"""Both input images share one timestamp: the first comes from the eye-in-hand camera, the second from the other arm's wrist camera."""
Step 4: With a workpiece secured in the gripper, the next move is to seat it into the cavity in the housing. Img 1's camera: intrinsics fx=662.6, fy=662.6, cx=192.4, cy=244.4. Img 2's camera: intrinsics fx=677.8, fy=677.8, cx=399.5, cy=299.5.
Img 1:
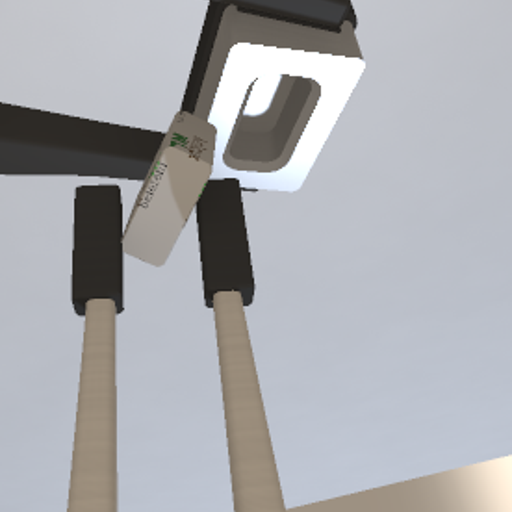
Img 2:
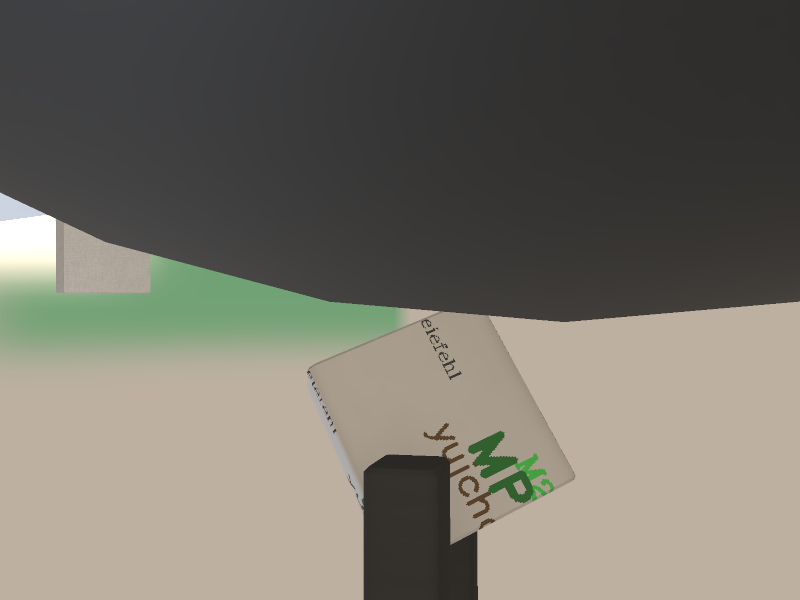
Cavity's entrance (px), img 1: [269, 127]
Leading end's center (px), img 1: [176, 164]
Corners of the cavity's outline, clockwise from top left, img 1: [259, 78], [318, 85], [278, 168], [227, 164]
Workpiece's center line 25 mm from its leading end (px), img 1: [164, 207]
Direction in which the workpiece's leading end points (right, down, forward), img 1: [0.07, -0.45, 0.89]
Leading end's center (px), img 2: [392, 341]
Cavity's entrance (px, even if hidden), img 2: [422, 275]
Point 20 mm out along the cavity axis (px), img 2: [423, 394]
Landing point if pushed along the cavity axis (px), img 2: [392, 259]
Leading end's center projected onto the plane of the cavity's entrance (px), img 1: [173, 130]

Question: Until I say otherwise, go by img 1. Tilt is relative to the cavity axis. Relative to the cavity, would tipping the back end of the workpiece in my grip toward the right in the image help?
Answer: Yes

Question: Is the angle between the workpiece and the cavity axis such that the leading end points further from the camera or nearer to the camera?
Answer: Further

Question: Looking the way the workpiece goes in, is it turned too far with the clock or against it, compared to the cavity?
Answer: With it

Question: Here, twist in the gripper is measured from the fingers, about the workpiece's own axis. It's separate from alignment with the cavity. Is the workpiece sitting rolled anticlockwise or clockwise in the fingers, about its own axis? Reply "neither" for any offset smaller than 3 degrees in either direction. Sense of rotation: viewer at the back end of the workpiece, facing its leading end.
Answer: Clockwise

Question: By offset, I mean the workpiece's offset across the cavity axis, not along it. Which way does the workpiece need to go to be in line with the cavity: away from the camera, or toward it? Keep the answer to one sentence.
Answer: It needs to go away from the camera.

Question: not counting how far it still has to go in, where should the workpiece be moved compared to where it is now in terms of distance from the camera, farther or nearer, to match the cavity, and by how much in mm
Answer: farther, 4 mm

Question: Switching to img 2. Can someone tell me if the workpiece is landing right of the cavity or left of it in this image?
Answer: It's landing left of it.

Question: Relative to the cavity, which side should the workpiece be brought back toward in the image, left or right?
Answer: Right

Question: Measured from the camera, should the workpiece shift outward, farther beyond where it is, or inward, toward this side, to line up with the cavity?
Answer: Outward
